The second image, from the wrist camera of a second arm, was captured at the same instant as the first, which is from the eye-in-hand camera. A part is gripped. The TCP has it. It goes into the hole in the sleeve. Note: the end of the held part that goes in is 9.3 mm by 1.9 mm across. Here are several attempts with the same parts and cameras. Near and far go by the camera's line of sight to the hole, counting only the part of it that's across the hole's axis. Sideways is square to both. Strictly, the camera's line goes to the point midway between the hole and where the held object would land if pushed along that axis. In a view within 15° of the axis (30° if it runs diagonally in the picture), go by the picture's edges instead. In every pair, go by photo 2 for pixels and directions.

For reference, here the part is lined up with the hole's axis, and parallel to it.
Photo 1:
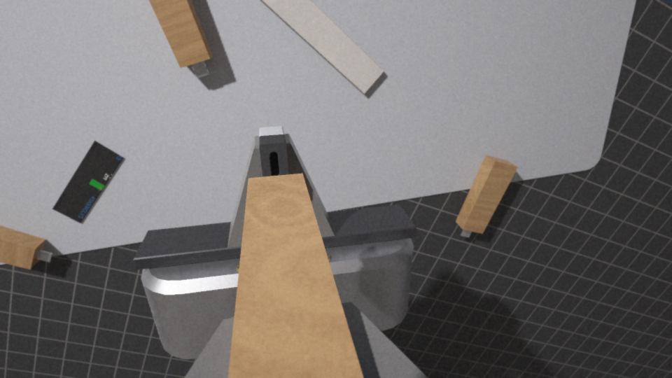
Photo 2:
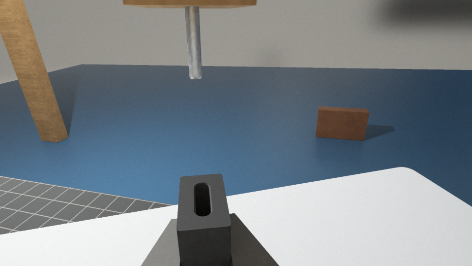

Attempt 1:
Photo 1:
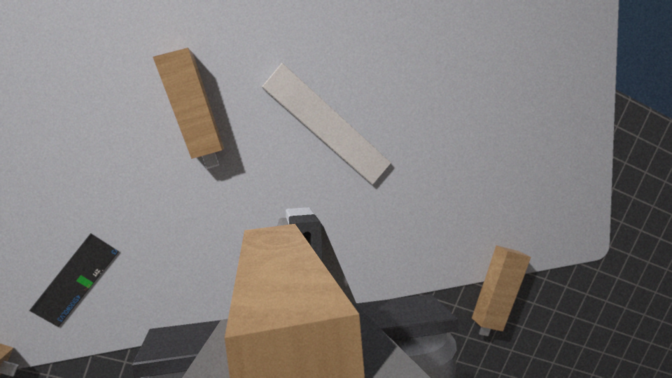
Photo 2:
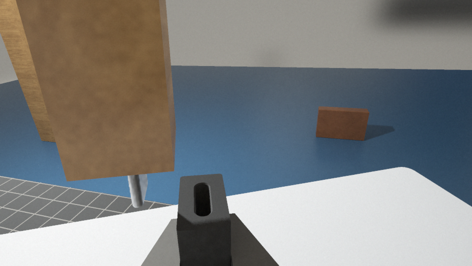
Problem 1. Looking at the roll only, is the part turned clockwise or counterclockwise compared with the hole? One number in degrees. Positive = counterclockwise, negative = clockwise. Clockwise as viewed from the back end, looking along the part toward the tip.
3

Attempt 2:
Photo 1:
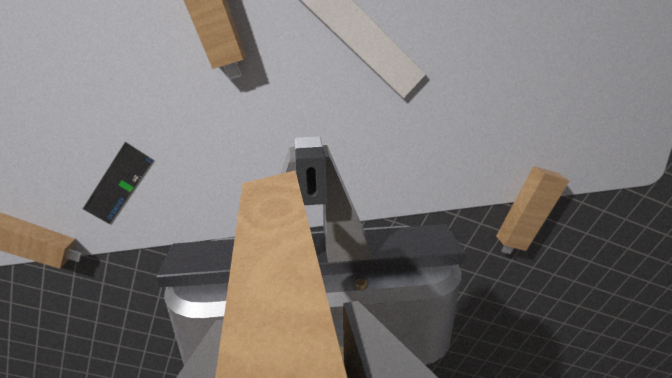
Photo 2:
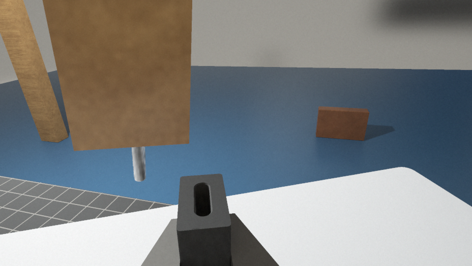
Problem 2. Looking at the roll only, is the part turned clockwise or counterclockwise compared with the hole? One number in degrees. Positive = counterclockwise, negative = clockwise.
9

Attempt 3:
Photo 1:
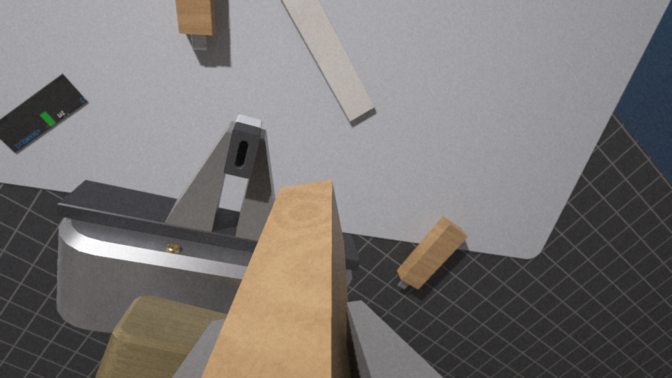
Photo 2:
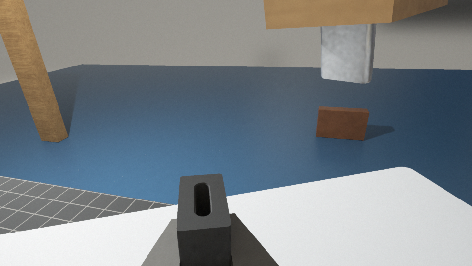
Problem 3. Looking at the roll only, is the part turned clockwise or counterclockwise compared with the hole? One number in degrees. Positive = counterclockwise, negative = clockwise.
28

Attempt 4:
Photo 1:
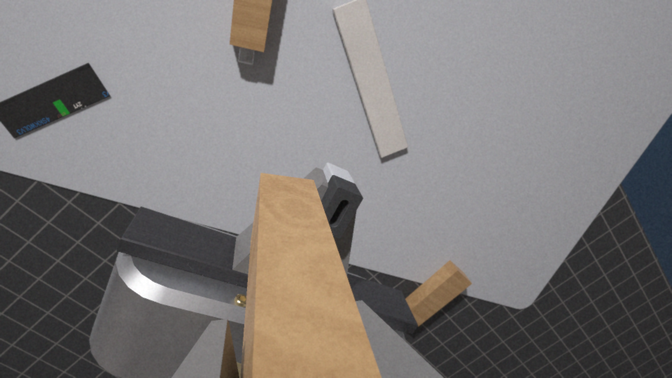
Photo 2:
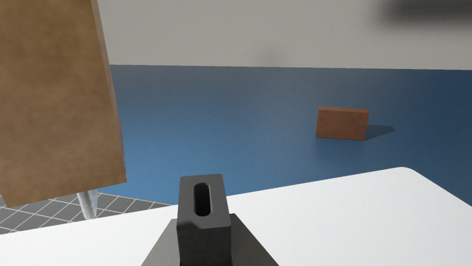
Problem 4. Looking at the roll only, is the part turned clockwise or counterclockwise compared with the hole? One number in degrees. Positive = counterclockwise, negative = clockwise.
15

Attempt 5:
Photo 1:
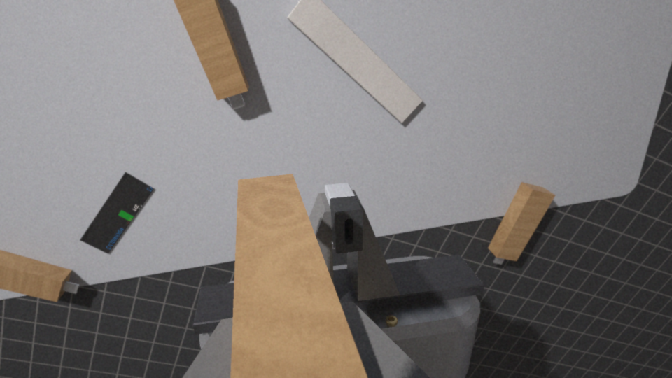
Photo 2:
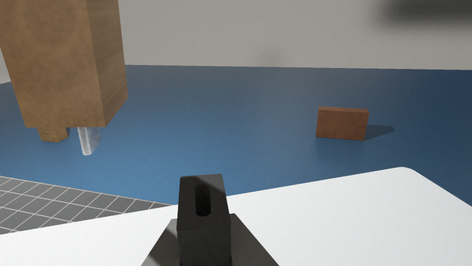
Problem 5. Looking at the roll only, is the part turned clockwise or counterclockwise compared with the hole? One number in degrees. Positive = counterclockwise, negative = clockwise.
0
